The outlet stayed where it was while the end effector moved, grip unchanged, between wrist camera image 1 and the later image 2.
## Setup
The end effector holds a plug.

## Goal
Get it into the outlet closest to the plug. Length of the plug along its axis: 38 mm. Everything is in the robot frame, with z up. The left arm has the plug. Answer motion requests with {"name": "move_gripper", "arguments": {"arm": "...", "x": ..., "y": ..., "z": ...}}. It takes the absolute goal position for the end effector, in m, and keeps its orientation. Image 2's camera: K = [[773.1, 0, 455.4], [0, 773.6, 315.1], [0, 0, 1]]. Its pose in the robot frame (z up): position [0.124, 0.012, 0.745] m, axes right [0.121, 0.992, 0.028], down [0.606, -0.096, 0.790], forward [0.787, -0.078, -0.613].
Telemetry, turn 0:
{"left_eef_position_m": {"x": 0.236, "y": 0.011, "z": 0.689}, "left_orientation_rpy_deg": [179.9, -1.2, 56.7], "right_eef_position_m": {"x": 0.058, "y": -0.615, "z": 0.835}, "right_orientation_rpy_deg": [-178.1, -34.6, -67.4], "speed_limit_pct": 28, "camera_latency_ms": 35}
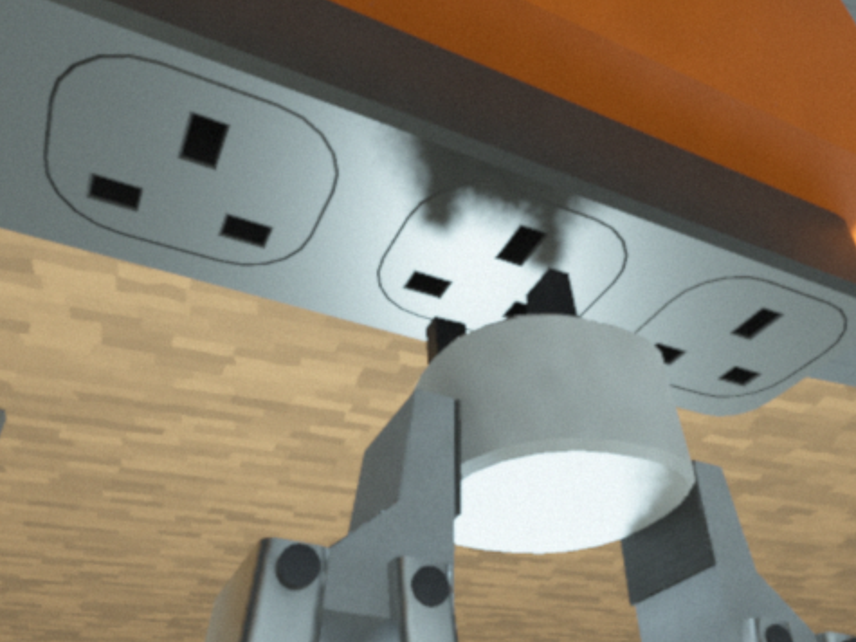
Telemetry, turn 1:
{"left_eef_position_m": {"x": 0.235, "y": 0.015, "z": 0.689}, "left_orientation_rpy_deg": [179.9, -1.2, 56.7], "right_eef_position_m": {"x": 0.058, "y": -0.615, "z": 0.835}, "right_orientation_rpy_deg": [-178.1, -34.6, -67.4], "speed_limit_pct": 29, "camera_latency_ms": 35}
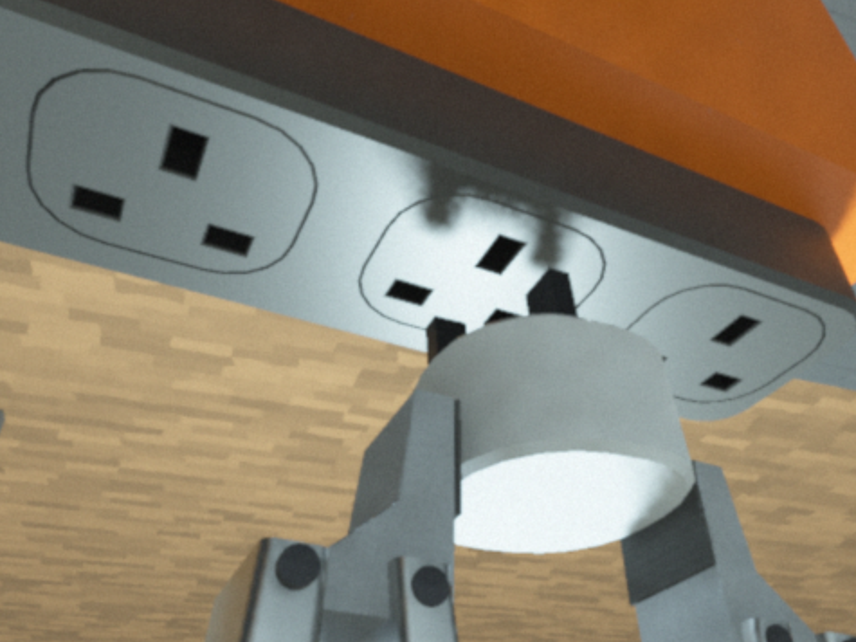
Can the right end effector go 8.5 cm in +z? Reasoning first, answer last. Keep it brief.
Now at {"x": 0.058, "y": -0.615, "z": 0.835}
Move by {"x": 0.000, "y": 0.000, "z": 0.085}
x: 0.058 + 0.000 = 0.058
y: -0.615 + 0.000 = -0.615
z: 0.835 + 0.085 = 0.920
Answer: {"name": "move_gripper", "arguments": {"arm": "right", "x": 0.058, "y": -0.615, "z": 0.920}}
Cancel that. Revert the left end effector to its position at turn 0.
{"name": "move_gripper", "arguments": {"arm": "left", "x": 0.236, "y": 0.011, "z": 0.689}}
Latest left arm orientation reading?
[179.9, -1.2, 56.7]
